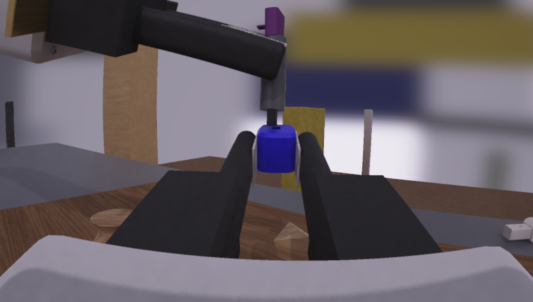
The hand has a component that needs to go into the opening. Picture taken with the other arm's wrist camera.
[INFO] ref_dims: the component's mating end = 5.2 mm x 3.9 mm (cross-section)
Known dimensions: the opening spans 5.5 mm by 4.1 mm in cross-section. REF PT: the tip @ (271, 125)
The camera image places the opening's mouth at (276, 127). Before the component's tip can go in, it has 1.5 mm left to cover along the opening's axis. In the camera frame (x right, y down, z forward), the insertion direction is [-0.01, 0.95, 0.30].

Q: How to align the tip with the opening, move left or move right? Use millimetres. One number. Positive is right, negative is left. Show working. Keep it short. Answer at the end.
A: Tip at (271, 125), opening at (276, 127)
Gap along the axis ≈ 1.5 mm
Pushed straight in, it lands at (271, 128)
Its miss has a component of 4.4 px left
Scale that way ≈ 2.01 px/mm
Offset = 4.4 / 2.01 = 2.2 mm
Answer: 2.2

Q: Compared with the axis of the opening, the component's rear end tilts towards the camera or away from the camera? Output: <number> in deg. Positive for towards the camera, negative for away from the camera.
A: -16

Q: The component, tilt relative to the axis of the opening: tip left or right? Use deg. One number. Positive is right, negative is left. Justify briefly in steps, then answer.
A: Tip at (271, 125)
50 mm back along its center line: (274, 30)
If it were straight, that would be at (273, 23)
The difference has a component of 1.5 px right
At about 2.03 px/mm, that's 1.5 / 2.03 = 0.7 mm
Its rear end leans asin(0.7 / 50) = 1° that way, so its tip points left
Answer: -1
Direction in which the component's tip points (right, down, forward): [-0.03, 1.00, 0.03]
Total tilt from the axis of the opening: 16 degrees
